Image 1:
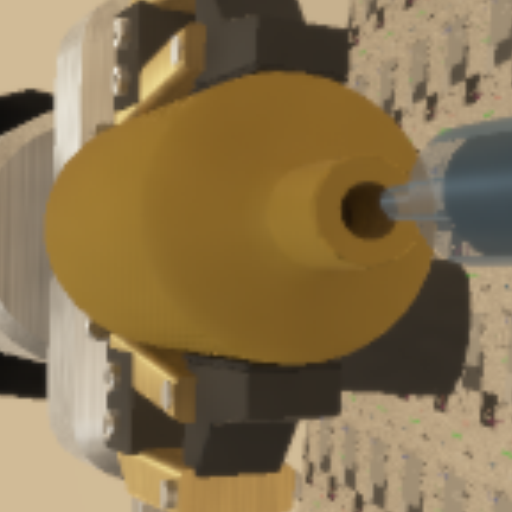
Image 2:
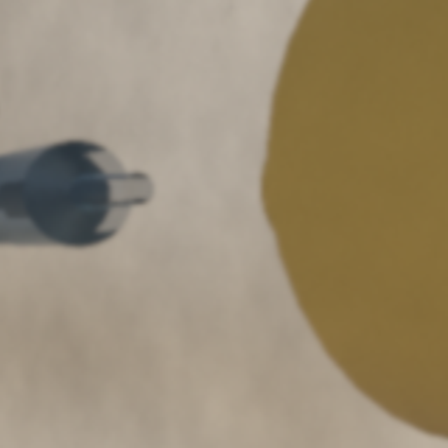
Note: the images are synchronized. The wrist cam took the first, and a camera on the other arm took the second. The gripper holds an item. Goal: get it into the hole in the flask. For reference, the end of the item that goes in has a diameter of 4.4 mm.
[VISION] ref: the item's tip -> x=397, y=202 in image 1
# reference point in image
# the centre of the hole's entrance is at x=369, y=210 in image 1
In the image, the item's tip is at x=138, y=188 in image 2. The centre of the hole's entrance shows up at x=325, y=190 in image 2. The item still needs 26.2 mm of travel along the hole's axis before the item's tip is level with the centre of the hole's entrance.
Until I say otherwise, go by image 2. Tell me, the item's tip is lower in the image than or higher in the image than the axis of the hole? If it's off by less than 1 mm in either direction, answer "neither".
Higher
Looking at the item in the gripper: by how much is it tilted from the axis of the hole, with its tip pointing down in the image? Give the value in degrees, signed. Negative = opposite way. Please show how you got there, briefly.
Tip at x=138, y=188
30 mm back along its center line: x=48, y=196
If it were straight, that would be at x=48, y=198
The difference has a component of 2.4 px up in the image
At about 7.7 px/mm, that's 2.4 / 7.7 = 0.3 mm
Its tail end leans asin(0.3 / 30) = 1° that way, so its tip points down in the image
Answer: 1
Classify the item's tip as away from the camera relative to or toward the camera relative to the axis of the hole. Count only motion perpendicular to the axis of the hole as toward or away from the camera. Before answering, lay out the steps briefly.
Image 2: tip at x=138, y=188, hole at x=325, y=190
Image 1: tip at x=397, y=202, hole at x=369, y=210
Let g be the gap along the axis, d the offset away from image 2's camera, and s the offset downward in image 2
s ≈ -1.9 mm
In image 2 it looks 19.8 mm out along the axis: 0.52 g - 0.85 d - 0.02 s = 19.8
In image 1 it looks 2.8 mm out along the axis: 0.37 g + 0.88 d + 0.31 s = 2.8
Solving: g = 26.3 mm, d = -7.2 mm
Answer: Toward
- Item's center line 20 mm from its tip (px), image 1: x=485, y=195
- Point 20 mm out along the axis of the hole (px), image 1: x=439, y=203
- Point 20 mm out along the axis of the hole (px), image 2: x=227, y=198
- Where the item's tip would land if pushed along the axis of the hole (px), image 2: x=254, y=175
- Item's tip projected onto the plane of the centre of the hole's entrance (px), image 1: x=308, y=213
